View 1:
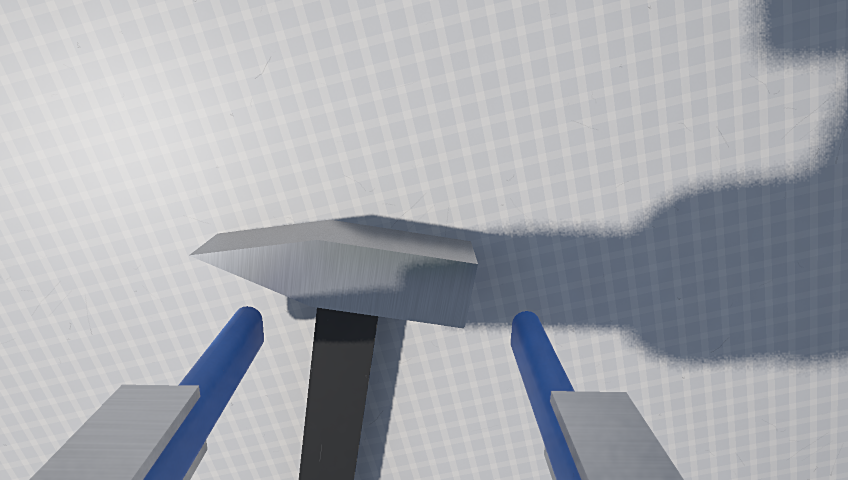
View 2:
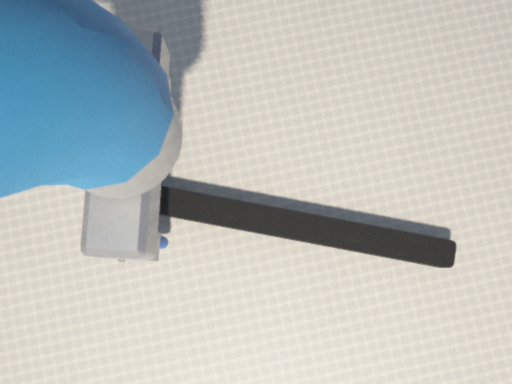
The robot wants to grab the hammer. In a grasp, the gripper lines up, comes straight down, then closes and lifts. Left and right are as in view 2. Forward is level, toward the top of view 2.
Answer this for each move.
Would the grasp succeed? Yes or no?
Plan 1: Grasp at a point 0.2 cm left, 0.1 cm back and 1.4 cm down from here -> Yes
